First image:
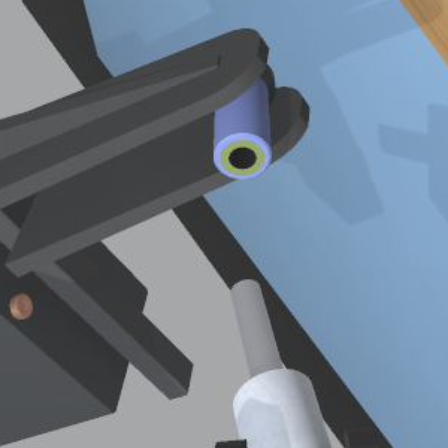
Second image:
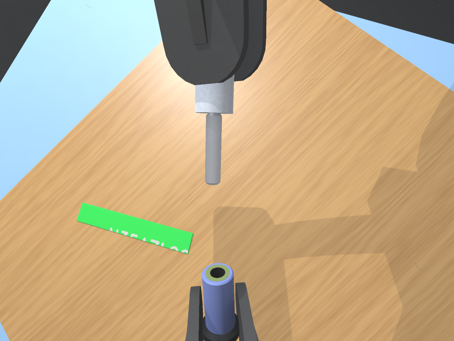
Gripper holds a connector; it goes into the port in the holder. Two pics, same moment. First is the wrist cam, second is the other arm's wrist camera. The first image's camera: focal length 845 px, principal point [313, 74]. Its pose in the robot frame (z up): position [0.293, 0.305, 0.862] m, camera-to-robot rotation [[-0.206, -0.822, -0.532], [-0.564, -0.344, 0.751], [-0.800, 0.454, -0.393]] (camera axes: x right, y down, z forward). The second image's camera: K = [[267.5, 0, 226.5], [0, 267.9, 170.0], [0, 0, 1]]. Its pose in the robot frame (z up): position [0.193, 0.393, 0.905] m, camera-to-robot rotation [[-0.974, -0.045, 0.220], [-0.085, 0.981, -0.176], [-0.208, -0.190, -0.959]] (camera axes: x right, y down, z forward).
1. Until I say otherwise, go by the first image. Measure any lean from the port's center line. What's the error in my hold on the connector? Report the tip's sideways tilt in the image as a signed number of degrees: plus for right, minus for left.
-10.0°
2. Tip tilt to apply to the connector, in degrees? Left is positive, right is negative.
-10.0°
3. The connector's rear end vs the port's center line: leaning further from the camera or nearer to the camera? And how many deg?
1.1 degrees nearer
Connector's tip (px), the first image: [244, 287]
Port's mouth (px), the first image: [242, 158]
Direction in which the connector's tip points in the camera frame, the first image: [-0.25, -0.50, 0.83]
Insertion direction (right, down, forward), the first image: [-0.08, -0.53, 0.85]
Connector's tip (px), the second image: [212, 183]
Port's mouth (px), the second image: [217, 272]
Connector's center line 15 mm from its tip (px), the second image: [213, 125]
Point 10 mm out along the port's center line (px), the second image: [216, 243]
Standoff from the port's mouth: 28.4 mm
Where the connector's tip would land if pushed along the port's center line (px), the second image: [217, 272]
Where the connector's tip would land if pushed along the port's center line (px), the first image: [242, 157]
